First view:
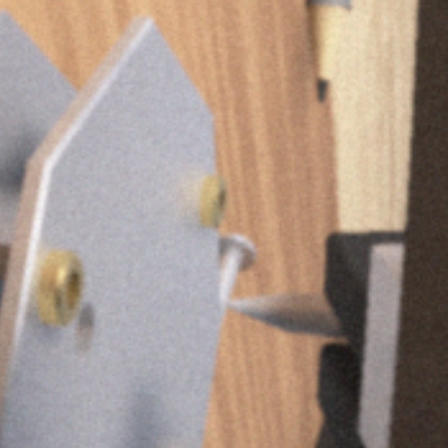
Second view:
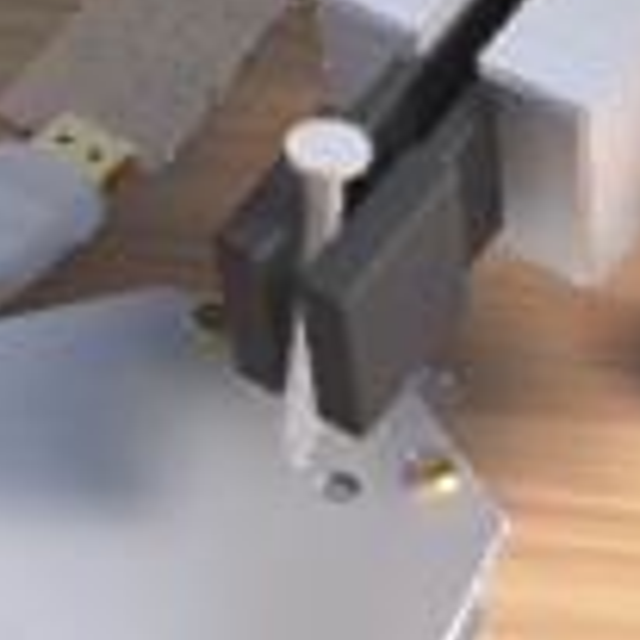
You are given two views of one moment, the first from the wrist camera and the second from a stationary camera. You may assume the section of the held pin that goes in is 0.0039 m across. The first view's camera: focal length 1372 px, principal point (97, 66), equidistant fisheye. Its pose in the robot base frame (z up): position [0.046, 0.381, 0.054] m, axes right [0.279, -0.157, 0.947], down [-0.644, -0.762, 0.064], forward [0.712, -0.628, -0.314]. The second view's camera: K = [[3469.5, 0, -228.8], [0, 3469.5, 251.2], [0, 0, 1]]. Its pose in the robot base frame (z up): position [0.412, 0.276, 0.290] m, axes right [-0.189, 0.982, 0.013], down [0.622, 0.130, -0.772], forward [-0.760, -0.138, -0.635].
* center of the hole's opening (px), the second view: (339, 487)
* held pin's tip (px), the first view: (227, 304)
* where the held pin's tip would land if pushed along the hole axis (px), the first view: (121, 292)
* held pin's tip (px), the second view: (296, 468)
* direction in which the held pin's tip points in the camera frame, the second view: [0.03, 0.77, 0.64]
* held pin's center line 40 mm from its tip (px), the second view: (323, 186)
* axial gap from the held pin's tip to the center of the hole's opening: 10.3 mm
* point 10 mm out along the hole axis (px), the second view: (349, 422)
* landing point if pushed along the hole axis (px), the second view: (286, 535)
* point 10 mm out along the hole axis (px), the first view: (195, 345)
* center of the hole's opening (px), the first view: (84, 331)
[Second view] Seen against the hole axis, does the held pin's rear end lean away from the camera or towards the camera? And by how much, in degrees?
towards, 1°
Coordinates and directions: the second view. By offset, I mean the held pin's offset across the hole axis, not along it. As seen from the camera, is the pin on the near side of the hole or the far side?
near
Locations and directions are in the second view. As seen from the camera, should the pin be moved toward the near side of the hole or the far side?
far
